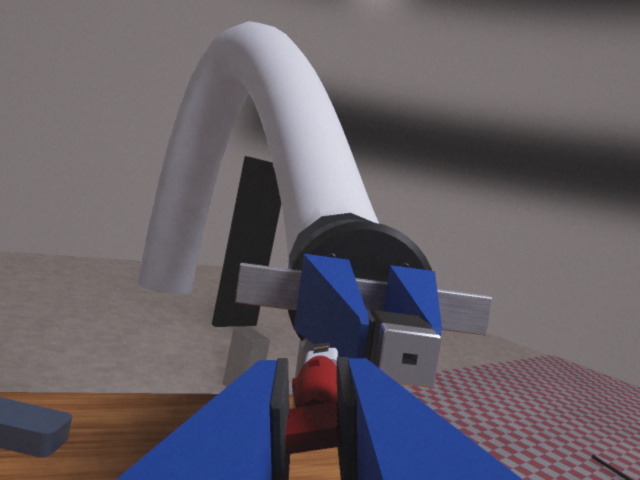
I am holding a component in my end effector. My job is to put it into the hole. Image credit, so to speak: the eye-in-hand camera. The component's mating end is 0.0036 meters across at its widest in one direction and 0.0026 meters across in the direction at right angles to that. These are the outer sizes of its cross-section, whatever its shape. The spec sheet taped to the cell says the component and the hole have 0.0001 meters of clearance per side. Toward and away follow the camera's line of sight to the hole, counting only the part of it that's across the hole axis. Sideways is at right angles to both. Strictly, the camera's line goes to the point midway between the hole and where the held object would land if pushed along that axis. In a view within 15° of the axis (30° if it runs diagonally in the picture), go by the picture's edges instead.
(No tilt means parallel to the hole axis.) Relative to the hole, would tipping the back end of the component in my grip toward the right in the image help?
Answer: Yes
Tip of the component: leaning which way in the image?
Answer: Right
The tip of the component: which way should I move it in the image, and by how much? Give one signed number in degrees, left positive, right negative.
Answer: 2°
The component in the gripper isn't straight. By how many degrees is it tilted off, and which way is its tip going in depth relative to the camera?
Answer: 5°, tip away from the camera
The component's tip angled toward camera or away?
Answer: away
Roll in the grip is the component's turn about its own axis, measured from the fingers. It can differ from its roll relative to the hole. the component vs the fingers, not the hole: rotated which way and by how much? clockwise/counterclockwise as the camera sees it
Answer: counterclockwise, 8°
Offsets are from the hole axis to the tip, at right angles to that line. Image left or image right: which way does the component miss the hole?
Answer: Image left
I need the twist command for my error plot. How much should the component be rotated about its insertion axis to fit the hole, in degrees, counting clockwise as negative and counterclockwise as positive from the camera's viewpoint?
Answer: -17°
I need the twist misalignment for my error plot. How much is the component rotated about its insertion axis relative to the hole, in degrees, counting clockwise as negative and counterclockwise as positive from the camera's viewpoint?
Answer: 17°
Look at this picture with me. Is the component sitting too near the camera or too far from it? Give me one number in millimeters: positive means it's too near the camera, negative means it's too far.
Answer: +13.0 mm
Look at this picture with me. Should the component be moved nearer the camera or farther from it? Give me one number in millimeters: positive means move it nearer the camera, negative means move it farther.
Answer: -13.0 mm
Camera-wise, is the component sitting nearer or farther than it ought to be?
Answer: nearer
